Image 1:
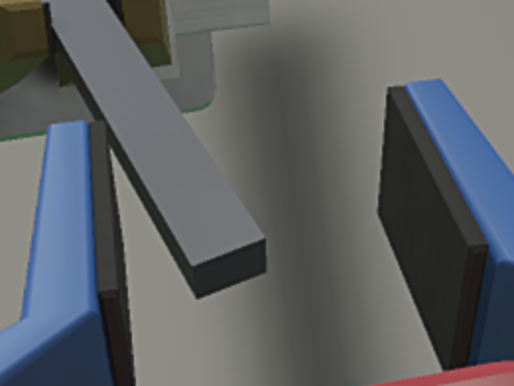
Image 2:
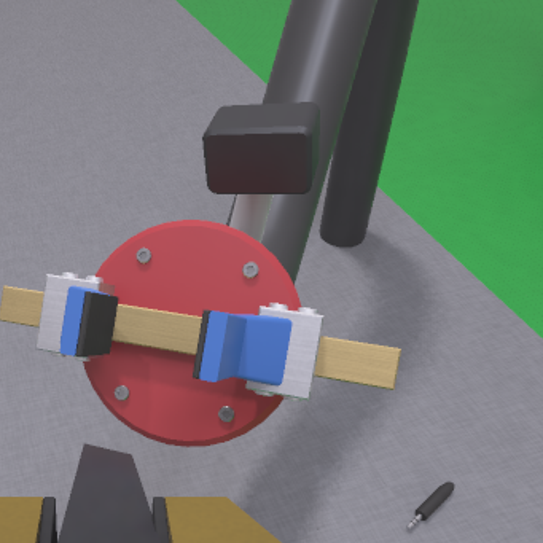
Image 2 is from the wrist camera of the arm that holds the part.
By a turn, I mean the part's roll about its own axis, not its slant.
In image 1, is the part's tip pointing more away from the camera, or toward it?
Toward

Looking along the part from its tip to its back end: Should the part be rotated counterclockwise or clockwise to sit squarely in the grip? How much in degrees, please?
Clockwise, 13 deg
